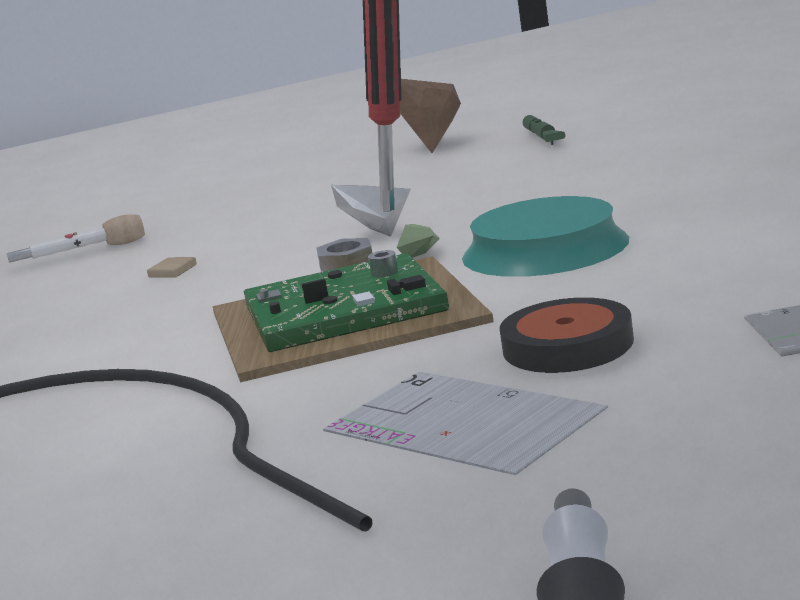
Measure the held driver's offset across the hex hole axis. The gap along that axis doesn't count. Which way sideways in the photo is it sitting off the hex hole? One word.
right

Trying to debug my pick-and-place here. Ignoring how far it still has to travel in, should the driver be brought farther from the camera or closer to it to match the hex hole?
Closer

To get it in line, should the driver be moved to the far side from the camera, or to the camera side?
To the camera side, 3.4 mm.

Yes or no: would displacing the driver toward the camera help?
Yes

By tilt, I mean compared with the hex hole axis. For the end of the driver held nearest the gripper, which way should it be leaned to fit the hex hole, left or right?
left

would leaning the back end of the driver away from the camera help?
yes

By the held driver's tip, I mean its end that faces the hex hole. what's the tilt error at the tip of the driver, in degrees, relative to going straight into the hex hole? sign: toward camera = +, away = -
-5°

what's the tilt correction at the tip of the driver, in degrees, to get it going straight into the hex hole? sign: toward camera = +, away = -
+5°
